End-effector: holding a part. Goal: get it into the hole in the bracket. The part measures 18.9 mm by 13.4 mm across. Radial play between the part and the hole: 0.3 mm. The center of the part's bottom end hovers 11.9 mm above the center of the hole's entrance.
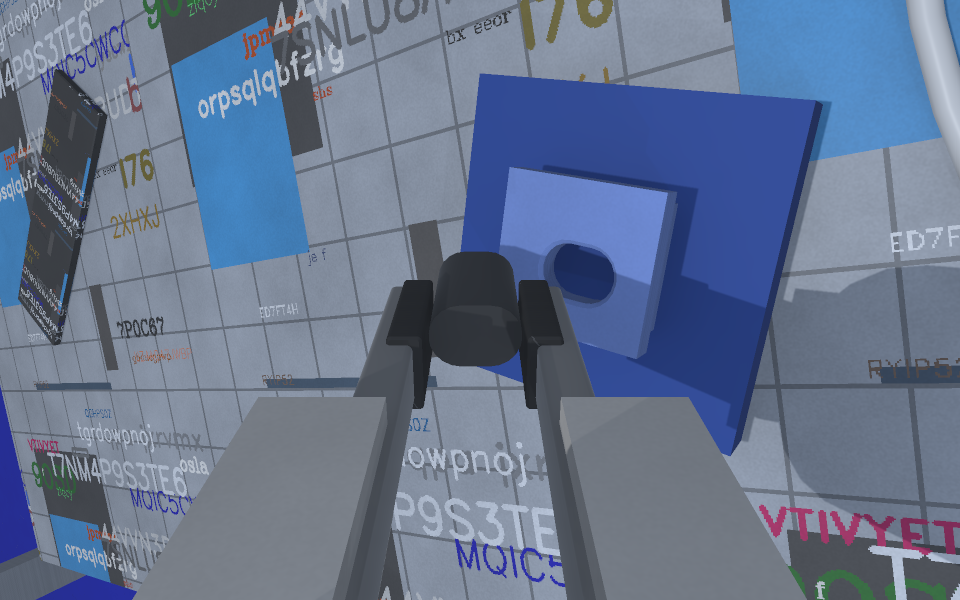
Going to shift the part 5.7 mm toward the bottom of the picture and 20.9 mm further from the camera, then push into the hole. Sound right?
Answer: No. That move goes the wrong way. Tilt the part's tail end 19.6 degrees toward the top of the picture and 29.4 degrees further from the camera, pivoting on its tip. Roll it 4.8 degrees clockwise, as seen from its tail end. Shift the part 5.7 mm toward the bottom of the picture and 20.9 mm nearer to the camera. Then slide it straight in.
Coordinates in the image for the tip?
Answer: (476, 277)
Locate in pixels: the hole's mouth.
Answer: (575, 274)
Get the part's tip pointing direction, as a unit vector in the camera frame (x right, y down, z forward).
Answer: [0.00, -0.36, 0.93]
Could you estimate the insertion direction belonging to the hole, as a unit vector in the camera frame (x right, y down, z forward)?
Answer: [0.55, -0.16, 0.82]
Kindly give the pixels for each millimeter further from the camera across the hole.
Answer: 3.7
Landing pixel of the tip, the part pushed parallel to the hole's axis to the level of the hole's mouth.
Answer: (501, 271)
